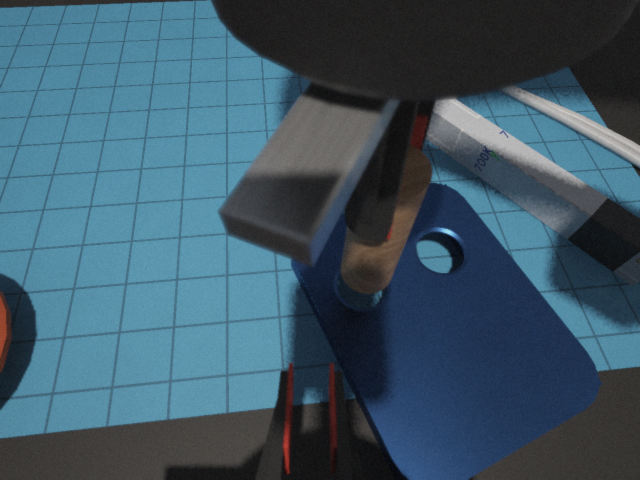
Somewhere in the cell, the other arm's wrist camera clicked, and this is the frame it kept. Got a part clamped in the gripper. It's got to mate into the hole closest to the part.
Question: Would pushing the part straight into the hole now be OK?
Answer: Yes. It's lined up and straight, so guide it straight in.
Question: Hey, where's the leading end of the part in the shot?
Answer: [366, 270]
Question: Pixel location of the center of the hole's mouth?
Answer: [362, 284]
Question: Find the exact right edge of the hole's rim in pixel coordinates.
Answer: [387, 291]
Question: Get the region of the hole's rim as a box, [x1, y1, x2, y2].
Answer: [337, 262, 387, 308]
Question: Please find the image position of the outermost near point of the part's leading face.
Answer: [360, 292]
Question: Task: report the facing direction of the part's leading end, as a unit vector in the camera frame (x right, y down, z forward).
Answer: [-0.03, 0.52, 0.85]
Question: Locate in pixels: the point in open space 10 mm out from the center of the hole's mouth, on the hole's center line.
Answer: [365, 272]
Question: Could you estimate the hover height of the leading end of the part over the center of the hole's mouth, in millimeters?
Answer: 12.0 mm
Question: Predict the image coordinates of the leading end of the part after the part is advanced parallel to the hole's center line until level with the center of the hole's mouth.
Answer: [362, 284]
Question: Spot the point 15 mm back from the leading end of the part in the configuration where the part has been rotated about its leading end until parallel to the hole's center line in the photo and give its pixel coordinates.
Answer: [372, 249]
